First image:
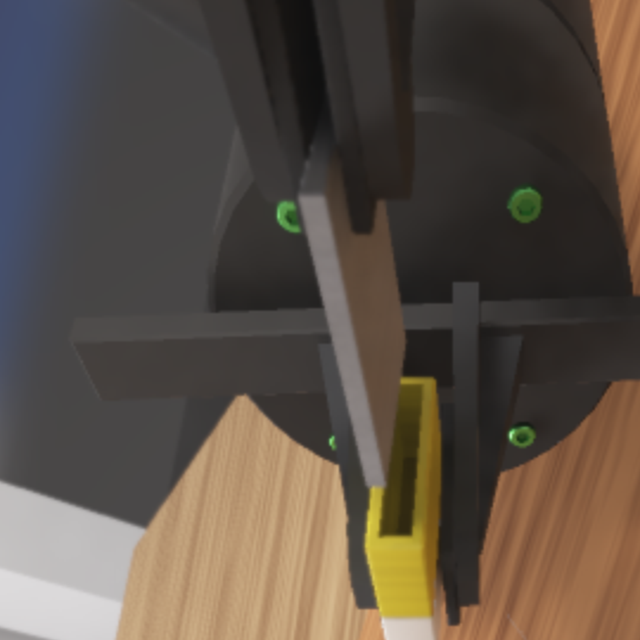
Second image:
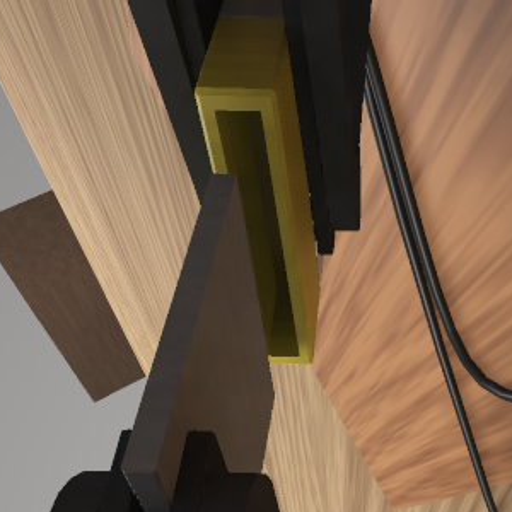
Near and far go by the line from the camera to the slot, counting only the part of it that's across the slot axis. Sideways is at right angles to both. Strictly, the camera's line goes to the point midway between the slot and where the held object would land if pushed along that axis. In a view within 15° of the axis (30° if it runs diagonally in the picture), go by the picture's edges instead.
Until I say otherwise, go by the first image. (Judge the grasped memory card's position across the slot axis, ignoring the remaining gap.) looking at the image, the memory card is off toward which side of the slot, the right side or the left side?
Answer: the left side

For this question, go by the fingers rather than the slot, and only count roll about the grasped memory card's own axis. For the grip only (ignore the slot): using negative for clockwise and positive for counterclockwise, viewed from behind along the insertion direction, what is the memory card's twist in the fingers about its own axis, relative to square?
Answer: -2°

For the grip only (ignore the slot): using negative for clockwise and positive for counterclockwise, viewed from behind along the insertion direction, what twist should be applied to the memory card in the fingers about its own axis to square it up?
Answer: 2°

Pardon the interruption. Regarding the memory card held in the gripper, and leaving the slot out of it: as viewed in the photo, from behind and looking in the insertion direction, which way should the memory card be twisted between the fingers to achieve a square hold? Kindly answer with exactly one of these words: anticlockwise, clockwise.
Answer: anticlockwise

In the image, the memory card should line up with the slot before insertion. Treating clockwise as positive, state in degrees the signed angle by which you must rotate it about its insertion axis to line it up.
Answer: -2°

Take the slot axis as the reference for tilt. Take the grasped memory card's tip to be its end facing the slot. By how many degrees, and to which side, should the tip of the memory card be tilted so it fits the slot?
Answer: 2° to the left
